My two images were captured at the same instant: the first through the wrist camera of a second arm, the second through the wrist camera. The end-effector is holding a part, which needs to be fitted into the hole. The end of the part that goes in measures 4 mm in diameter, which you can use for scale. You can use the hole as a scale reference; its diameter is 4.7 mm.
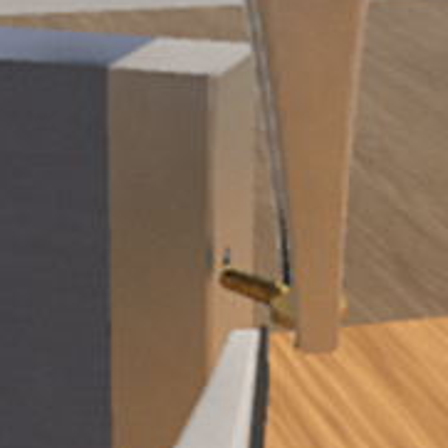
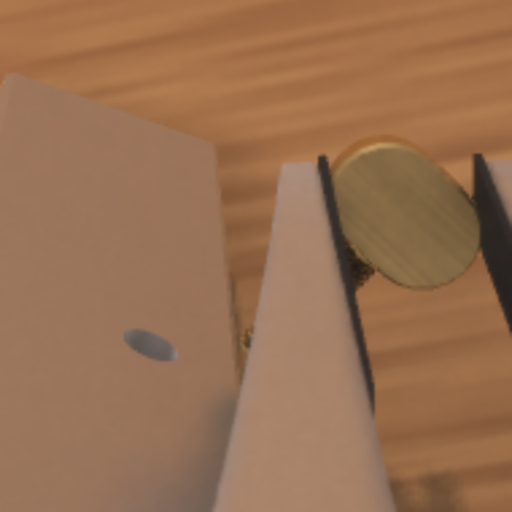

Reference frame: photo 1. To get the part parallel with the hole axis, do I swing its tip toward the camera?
Yes

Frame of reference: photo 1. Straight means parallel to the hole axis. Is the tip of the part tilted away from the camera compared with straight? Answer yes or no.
yes

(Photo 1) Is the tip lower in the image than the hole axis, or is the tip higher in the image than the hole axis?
Lower

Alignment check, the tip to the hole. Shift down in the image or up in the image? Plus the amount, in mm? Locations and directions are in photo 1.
Up, 2.5 mm

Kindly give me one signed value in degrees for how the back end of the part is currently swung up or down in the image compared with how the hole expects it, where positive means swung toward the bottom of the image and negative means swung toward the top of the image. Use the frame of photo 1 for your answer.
+11°

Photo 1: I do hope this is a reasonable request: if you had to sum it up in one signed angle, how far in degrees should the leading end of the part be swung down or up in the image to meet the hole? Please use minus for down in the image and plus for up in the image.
-11°

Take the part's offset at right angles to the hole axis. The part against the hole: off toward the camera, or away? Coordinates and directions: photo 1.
toward the camera

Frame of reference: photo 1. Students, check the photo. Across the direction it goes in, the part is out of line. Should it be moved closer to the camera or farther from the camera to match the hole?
Farther
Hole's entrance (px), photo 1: (226, 261)
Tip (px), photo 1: (226, 276)
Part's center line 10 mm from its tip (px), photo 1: (274, 295)
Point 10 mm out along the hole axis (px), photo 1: (284, 267)
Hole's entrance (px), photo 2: (150, 345)
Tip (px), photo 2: (255, 354)
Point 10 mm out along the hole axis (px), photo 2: (194, 237)
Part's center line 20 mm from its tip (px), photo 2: (433, 184)
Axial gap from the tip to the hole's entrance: 2.5 mm
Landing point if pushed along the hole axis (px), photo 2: (244, 381)
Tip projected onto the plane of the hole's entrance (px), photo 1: (212, 274)

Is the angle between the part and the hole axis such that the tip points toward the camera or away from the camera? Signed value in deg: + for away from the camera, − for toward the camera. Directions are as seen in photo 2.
-8

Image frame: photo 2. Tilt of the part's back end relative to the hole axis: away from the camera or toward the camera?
Away

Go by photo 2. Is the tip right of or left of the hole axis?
Right
